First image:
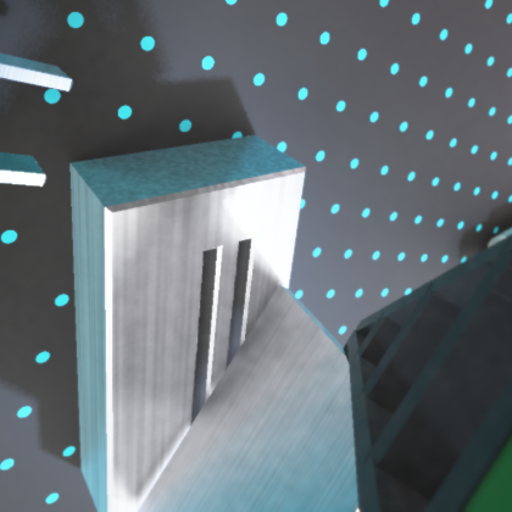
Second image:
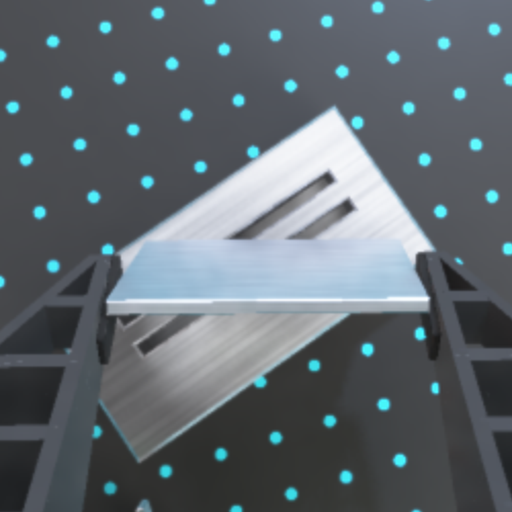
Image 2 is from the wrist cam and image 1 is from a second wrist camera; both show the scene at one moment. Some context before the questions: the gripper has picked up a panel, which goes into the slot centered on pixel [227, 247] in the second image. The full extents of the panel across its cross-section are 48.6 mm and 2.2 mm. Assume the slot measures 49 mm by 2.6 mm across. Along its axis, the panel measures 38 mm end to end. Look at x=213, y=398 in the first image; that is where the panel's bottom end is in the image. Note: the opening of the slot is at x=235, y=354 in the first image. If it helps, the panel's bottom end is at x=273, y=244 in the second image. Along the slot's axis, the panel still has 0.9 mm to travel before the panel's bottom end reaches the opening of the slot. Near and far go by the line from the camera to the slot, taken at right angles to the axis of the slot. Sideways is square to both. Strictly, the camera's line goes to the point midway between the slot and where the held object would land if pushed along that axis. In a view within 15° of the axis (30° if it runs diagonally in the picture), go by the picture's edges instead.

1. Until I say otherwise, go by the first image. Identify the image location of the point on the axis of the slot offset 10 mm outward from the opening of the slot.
x=265, y=392
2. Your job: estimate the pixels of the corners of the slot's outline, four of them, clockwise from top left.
x=240, y=243, x=253, y=239, x=230, y=446, x=219, y=452
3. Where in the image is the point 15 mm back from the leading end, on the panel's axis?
x=242, y=458
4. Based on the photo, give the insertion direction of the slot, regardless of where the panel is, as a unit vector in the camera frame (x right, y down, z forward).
[-0.57, -0.37, 0.73]
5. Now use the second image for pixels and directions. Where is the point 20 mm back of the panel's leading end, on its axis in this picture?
x=270, y=273
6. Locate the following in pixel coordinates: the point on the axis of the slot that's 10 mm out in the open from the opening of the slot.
x=224, y=246
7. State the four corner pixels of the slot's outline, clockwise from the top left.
x=116, y=315, x=328, y=170, x=335, y=181, x=123, y=326
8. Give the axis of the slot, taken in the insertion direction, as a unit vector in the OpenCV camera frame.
[-0.04, 0.13, 0.99]
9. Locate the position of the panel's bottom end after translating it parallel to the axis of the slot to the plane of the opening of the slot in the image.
x=273, y=244
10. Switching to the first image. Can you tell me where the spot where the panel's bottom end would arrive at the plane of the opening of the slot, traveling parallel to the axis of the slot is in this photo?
x=210, y=395
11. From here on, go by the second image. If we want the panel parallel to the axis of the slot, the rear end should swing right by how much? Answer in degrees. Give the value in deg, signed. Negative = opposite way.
1.0
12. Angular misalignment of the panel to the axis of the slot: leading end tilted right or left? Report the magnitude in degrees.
1.0 degrees right
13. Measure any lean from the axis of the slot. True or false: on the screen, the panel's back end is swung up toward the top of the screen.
False
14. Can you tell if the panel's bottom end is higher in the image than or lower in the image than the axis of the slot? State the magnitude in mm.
0.5 mm higher
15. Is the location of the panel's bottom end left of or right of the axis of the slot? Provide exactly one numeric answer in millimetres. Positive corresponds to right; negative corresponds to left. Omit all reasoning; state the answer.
8.8
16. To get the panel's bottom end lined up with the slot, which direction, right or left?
left
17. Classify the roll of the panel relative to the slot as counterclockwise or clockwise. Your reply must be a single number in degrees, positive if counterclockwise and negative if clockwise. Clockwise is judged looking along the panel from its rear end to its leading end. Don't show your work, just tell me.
-34.1
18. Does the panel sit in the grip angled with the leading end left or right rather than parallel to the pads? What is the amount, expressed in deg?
1.4 degrees right
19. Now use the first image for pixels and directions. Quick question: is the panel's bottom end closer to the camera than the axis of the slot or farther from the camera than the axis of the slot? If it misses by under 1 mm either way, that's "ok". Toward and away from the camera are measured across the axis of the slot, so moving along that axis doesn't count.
farther
